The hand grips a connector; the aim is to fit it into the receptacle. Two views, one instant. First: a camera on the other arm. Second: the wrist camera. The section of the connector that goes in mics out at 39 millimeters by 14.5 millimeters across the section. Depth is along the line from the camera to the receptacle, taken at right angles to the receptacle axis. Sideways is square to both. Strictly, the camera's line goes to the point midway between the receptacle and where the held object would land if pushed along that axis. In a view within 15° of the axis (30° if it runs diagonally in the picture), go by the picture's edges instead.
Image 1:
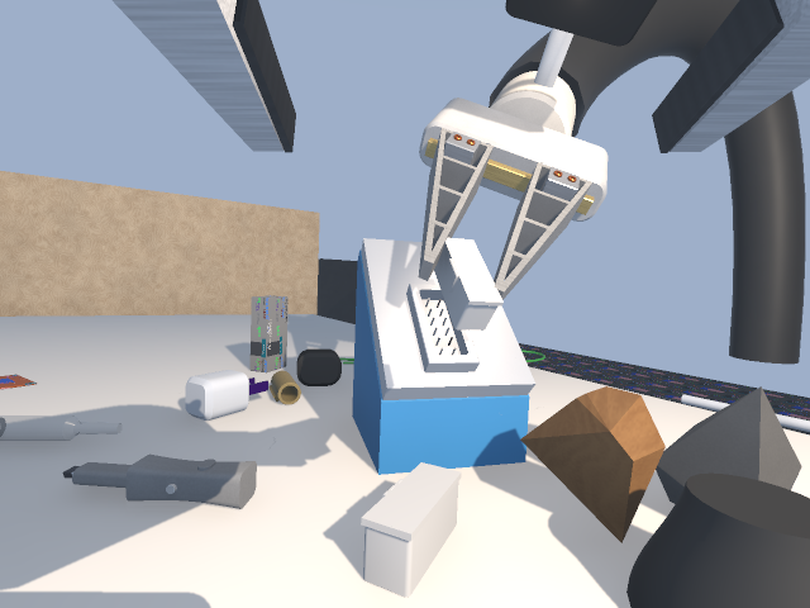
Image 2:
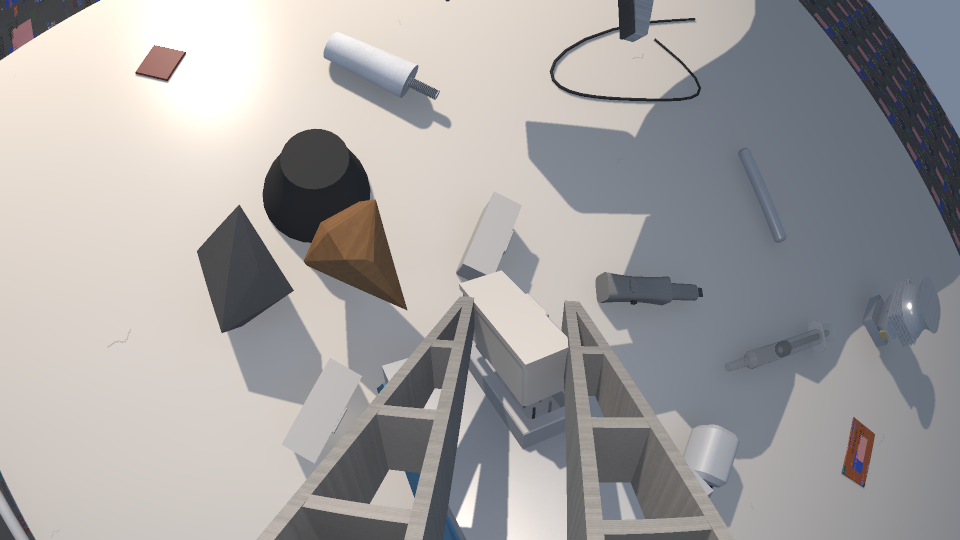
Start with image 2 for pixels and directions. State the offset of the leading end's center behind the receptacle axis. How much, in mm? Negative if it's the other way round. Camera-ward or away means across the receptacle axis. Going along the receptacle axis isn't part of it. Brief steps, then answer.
Image 2: leading end at [512, 357], receptacle at [519, 372]
Image 1: leading end at [457, 297], receptacle at [442, 320]
Let g be the gap along the axis, d the offset away from image 2's camera, and s the offset to the right in image 2
s ≈ -2.6 mm
In image 2 it looks 4.5 mm out along the axis: 0.72 g + 0.69 d + 0.01 s = 4.5
In image 1 it looks 12.0 mm out along the axis: 0.71 g - 0.7 d = 12.0
Solving: g = 11.5 mm, d = -5.5 mm
=> -5.5
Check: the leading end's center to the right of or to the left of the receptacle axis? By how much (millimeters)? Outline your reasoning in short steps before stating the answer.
Leading end at [512, 357], receptacle at [519, 372]
Gap along the axis ≈ 11.5 mm
Pushed straight in, it lands at [511, 383]
Its miss has a component of 7.9 px to the left
Scale that way ≈ 3.06 px/mm
Offset = 7.9 / 3.06 = 2.6 mm
=> 2.6 mm left
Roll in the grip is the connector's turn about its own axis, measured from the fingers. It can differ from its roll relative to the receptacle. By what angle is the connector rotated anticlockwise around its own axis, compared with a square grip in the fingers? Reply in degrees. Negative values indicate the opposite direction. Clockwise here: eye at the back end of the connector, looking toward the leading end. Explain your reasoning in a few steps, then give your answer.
Across its leading end, its midline runs from [491, 365] to [532, 349]
Square in the fingers, that would run from [488, 356] to [535, 357]
So it's rolled about 31° anticlockwise
=> 31
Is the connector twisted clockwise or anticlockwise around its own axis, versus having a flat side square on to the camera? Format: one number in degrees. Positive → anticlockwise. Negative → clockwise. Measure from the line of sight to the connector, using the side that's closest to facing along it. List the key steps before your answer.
Across its leading end, its midline runs from [491, 365] to [532, 349]
Square to the camera, that would run from [488, 357] to [535, 357]
So it's rolled about 29° anticlockwise
=> 29
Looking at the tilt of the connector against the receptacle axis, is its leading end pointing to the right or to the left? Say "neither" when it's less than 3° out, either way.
neither
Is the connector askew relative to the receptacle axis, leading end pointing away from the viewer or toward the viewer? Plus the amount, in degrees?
2° away
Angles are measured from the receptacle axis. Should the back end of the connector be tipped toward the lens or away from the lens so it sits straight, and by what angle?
Away from the lens, 2°
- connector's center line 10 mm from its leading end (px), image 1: [465, 281]
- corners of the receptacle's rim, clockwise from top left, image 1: [418, 289], [447, 290], [469, 354], [436, 355]
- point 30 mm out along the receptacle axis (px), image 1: [462, 272]
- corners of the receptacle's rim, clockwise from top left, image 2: [473, 344], [511, 331], [571, 403], [529, 420]
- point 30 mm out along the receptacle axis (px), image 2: [522, 298]
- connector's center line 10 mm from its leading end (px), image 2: [512, 333]
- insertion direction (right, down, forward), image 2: [0.03, 0.85, 0.53]
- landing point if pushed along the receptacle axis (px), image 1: [450, 314]
